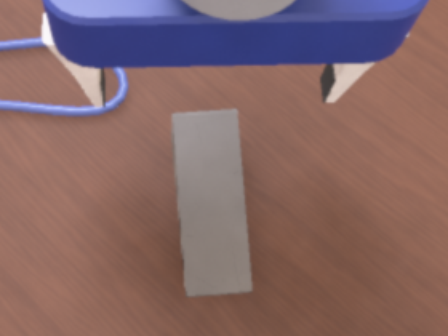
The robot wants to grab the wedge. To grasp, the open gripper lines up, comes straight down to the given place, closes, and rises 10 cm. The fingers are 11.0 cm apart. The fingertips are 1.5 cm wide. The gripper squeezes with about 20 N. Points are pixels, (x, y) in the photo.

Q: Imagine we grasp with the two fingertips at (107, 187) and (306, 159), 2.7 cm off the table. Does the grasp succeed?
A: No
